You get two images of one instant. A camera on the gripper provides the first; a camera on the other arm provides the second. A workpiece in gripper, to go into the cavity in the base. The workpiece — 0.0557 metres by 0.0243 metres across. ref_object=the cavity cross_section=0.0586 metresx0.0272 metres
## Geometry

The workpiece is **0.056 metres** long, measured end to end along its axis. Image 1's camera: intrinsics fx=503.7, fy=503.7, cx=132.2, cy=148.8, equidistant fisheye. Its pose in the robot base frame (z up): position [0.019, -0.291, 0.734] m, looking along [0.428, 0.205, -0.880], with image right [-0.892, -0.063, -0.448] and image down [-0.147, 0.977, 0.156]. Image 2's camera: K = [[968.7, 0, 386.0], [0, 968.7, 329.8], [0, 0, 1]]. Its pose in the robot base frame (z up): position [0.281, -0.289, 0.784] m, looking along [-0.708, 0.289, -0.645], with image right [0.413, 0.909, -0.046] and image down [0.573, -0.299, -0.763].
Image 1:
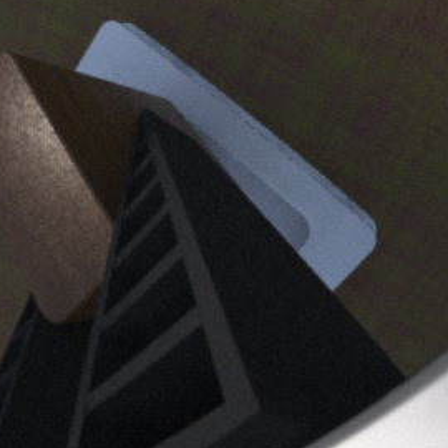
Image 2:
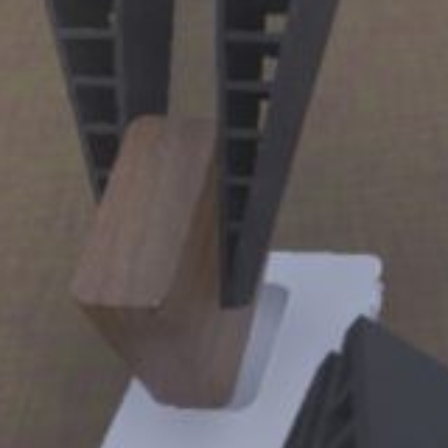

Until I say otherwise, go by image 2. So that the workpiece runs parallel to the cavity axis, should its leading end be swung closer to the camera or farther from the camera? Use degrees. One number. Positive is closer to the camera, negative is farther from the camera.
18.3
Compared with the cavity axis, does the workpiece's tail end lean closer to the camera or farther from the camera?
closer
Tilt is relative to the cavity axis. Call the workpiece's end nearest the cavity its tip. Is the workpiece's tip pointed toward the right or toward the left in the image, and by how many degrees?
Toward the right, 9.8°
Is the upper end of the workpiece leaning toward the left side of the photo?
Yes
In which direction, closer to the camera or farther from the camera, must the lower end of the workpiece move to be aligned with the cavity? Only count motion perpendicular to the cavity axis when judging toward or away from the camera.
farther
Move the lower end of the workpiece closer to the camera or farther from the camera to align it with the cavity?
farther
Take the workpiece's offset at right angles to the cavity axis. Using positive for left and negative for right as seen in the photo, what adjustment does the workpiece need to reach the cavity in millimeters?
-4 mm
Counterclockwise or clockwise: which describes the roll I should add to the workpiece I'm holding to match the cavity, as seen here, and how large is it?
Counterclockwise, 4.1°.
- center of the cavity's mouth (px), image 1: x=212, y=197
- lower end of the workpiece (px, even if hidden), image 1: x=189, y=190
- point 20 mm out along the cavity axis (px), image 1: x=188, y=216
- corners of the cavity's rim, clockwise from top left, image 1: x=163, y=99, x=318, y=230, x=258, y=293, x=116, y=168
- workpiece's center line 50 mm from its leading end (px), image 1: x=45, y=177
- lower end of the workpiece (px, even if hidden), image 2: x=212, y=320
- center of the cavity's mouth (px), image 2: x=229, y=338
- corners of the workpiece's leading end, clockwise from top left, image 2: x=198, y=239, x=272, y=244, x=229, y=411, x=149, y=403
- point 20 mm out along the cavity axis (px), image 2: x=219, y=285
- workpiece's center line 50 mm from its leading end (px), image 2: x=154, y=218
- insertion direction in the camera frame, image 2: [0.05, 0.76, 0.64]
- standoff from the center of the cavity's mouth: 11 mm
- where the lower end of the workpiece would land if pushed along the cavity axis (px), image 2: x=219, y=350
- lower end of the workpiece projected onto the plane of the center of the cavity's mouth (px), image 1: x=202, y=181
